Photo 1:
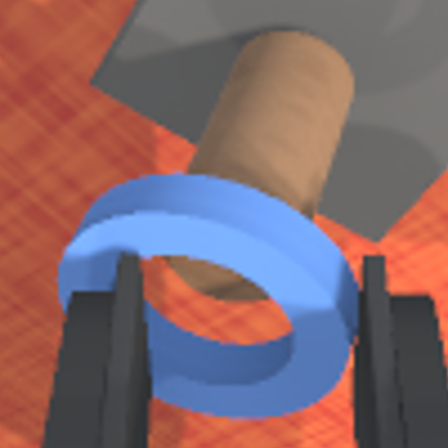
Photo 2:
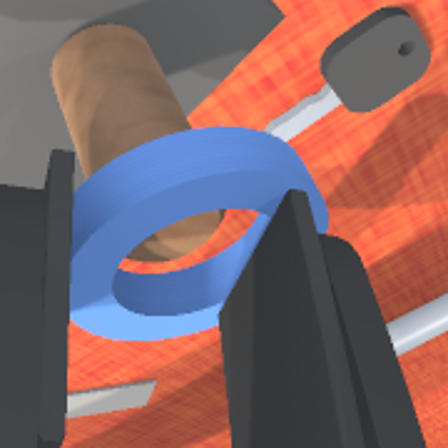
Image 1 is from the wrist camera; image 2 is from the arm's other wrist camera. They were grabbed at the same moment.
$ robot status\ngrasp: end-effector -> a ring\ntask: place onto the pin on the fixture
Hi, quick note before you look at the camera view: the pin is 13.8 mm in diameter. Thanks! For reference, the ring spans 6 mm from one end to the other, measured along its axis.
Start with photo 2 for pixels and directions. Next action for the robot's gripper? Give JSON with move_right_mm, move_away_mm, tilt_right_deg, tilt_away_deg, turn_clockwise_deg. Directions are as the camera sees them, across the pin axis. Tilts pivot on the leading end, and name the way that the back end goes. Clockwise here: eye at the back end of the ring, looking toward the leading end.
{"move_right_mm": -1.3, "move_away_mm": 1.5, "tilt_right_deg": 1, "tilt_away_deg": -2, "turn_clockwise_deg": 0}
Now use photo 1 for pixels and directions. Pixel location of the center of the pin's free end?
(222, 264)
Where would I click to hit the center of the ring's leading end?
(216, 281)
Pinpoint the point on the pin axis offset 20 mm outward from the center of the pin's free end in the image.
(158, 424)
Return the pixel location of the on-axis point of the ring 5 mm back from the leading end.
(202, 317)
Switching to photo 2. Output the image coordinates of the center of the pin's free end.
(171, 230)
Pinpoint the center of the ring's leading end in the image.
(181, 222)
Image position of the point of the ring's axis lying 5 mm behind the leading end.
(196, 260)
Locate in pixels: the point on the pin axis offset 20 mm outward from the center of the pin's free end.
(235, 392)
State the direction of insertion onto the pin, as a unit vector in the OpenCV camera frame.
[-0.25, -0.82, 0.51]
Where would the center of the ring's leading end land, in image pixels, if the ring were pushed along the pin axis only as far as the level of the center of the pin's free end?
(179, 217)
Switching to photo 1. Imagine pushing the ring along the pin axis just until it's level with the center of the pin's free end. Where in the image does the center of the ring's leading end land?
(218, 276)
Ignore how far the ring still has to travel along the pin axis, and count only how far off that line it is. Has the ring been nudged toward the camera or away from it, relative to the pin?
Away from it
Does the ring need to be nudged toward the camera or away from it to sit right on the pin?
Toward it
